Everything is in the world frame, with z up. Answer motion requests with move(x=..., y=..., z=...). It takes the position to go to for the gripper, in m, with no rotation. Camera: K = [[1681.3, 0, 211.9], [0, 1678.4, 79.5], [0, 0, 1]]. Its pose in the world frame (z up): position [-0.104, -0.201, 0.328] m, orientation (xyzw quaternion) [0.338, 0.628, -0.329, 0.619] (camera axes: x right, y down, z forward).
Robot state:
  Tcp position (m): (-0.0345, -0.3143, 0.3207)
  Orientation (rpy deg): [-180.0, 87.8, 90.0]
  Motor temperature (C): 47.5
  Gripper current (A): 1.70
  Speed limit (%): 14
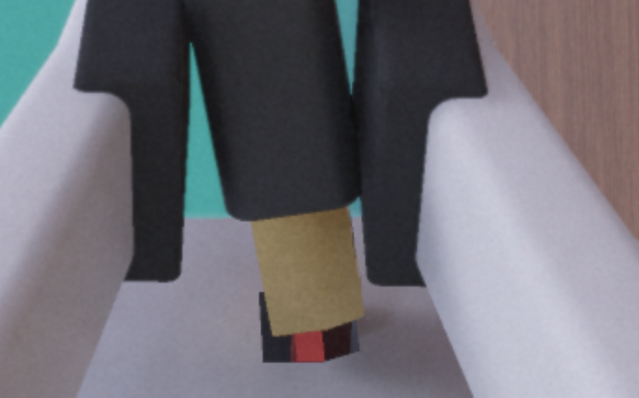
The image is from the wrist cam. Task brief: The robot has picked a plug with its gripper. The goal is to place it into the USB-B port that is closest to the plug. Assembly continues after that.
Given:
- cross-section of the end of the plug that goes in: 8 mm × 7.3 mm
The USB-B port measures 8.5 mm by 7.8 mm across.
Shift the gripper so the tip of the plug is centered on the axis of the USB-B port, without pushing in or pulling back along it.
move(x=-0.0345, y=-0.3146, z=0.3213)
